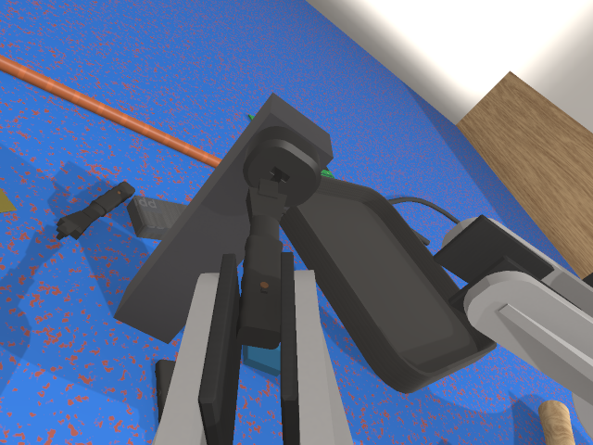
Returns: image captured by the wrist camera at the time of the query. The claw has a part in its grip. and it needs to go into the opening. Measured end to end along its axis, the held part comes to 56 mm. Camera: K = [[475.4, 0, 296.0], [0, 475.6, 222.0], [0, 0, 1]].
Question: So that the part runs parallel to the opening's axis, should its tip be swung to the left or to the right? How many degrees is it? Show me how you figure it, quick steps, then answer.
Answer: Tip at (267, 187)
50 mm back along its center line: (260, 315)
If it were straight, that would be at (254, 317)
The difference has a component of 5.7 px to the right
At about 5.38 px/mm, that's 5.7 / 5.38 = 1.1 mm
Its back end leans asin(1.1 / 50) = 1° that way, so its tip points to the left
Answer: Right, 1 degree

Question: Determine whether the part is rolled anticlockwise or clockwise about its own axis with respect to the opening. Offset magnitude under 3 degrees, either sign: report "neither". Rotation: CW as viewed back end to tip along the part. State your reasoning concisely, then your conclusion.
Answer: Across its tip, its midline runs from (258, 185) to (275, 189)
Matched to the opening, that would run from (259, 182) to (274, 192)
So it's rolled about 22° anticlockwise
Answer: Anticlockwise

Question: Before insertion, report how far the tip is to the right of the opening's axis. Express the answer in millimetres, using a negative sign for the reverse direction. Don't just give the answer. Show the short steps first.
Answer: Tip at (267, 187), opening at (276, 178)
Gap along the axis ≈ 8.9 mm
Pushed straight in, it lands at (268, 172)
Its miss has a component of 8.8 px to the left
Scale that way ≈ 3.44 px/mm
Offset = 8.8 / 3.44 = 2.6 mm
Answer: -2.6

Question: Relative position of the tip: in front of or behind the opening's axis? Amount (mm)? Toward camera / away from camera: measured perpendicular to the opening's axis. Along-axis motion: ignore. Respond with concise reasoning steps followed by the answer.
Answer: Tip at (267, 187), opening at (276, 178)
Gap along the axis ≈ 8.9 mm
Pushed straight in, it lands at (268, 172)
Its miss has a component of 5.2 px toward the viewer
Scale that way ≈ 3.06 px/mm
Offset = 5.2 / 3.06 = 1.7 mm
Answer: In front, 1.7 mm
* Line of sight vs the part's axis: 28 degrees
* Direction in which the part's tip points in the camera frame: [-0.03, -0.54, 0.84]
